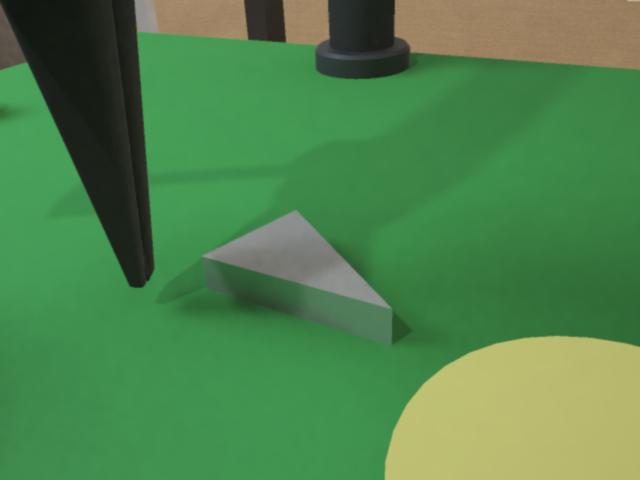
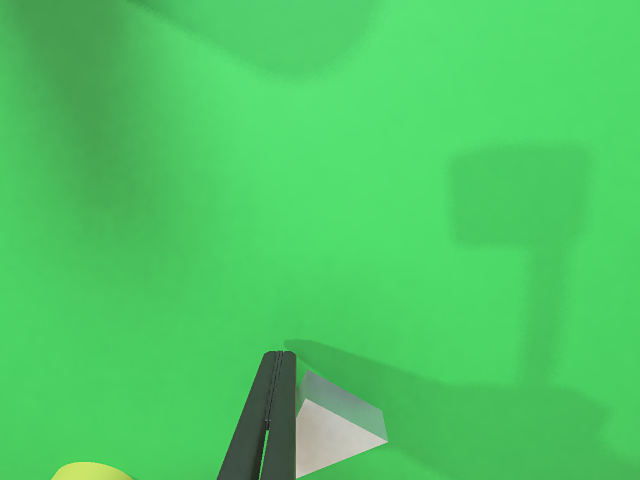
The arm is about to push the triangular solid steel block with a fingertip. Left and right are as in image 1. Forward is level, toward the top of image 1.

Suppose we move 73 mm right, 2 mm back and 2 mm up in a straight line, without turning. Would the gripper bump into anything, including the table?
Yes.
